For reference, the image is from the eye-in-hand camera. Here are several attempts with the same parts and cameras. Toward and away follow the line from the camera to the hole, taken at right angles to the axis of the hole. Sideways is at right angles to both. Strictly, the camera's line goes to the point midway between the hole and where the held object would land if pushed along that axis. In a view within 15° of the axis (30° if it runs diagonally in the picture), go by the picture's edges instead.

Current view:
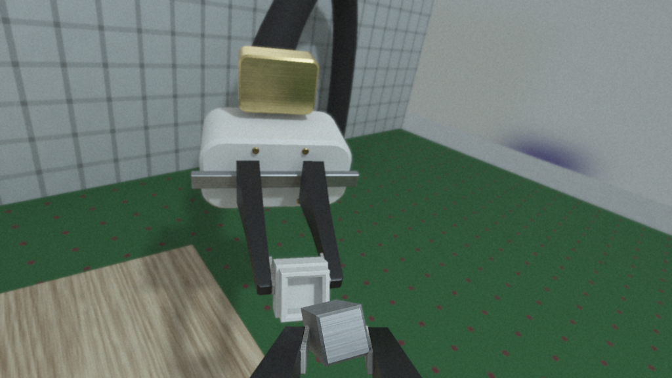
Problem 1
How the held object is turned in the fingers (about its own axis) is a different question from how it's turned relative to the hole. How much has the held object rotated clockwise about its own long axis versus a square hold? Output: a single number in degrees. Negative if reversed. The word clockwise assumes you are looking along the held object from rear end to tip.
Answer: -12
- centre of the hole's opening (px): (305, 296)
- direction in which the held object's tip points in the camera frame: [-0.22, 0.25, 0.94]

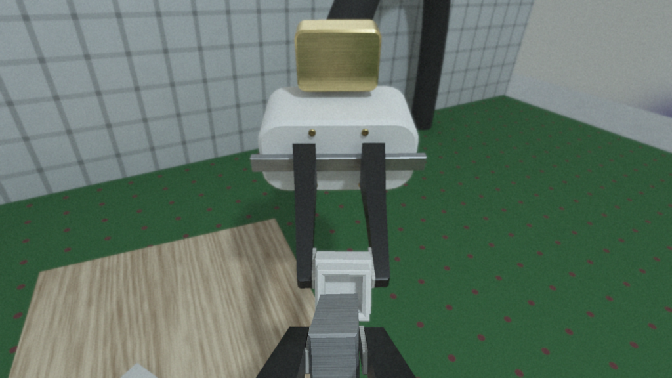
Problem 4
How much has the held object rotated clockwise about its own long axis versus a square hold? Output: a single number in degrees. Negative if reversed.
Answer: -3
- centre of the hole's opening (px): (343, 296)
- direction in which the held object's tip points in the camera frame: [0.06, -0.04, 1.00]

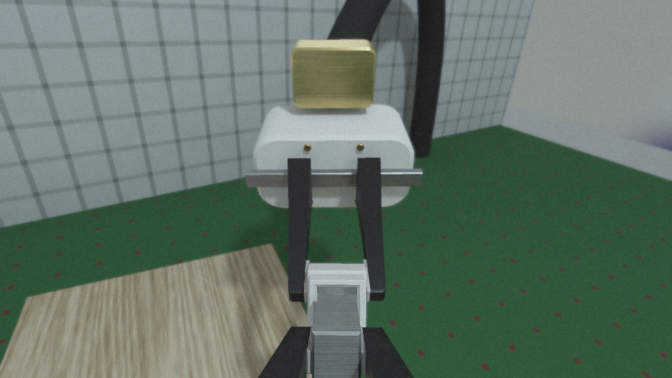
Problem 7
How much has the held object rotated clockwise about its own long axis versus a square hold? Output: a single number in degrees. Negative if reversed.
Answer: 0
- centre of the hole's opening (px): (336, 307)
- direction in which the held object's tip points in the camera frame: [0.01, -0.02, 1.00]

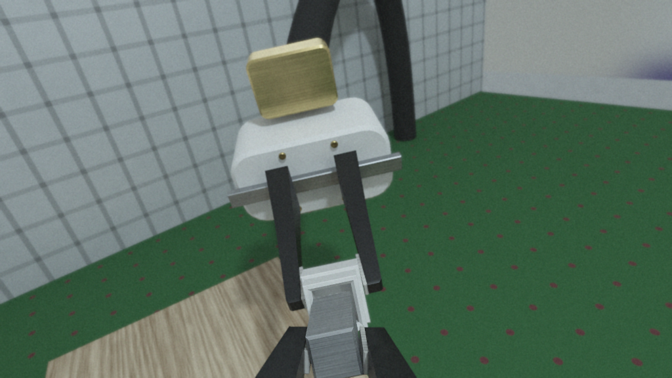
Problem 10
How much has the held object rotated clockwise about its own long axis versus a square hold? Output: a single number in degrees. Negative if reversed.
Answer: -12
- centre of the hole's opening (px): (335, 307)
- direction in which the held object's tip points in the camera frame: [0.01, -0.02, 1.00]
